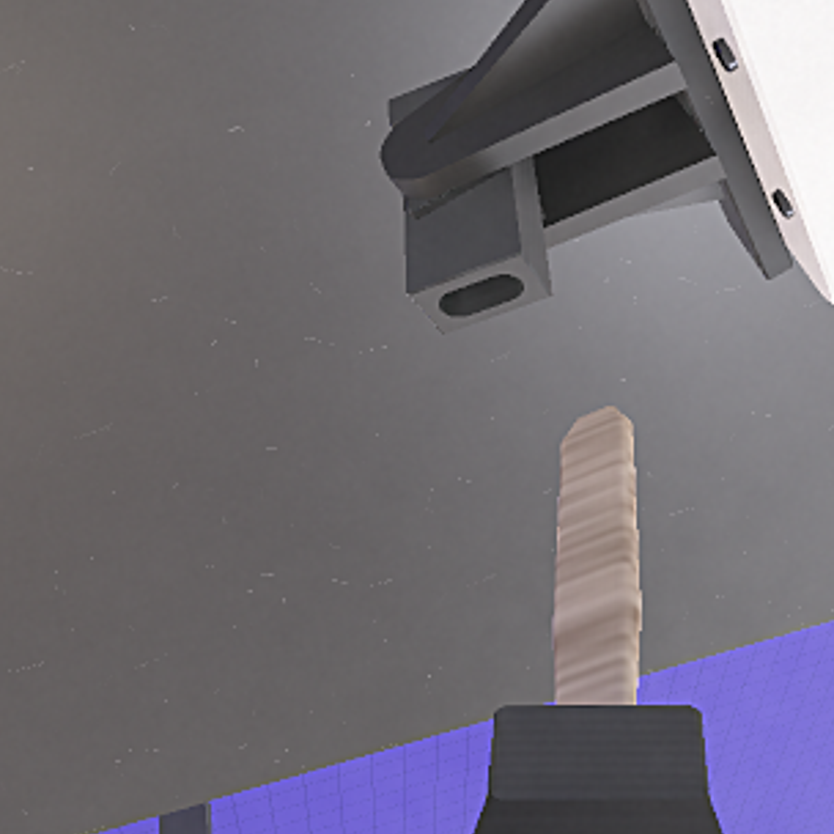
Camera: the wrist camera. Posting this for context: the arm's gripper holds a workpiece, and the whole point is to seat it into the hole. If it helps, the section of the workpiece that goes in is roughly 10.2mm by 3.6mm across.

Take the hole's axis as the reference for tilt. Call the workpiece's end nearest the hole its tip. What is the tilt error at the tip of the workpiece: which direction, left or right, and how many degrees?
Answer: Right, 7.0°
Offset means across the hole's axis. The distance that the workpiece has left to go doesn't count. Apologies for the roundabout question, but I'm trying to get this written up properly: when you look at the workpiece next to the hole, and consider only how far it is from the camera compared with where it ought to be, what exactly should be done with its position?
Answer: Move it closer to the camera
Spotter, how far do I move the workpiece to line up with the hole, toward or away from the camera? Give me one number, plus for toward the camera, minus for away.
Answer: +1.4 mm
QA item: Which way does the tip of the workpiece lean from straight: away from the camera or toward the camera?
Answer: The tip leans 20.6° away from the camera.
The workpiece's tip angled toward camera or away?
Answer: away
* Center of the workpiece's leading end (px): [596, 417]
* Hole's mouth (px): [481, 296]
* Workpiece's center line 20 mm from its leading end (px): [596, 521]
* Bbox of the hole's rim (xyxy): [438, 274, 523, 317]
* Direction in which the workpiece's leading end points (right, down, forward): [0.00, -0.45, 0.89]
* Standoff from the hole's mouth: 22.6 mm
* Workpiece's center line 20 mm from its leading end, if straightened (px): [619, 555]
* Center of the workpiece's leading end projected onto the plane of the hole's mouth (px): [575, 289]
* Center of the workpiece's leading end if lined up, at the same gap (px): [492, 427]
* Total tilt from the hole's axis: 21.7°
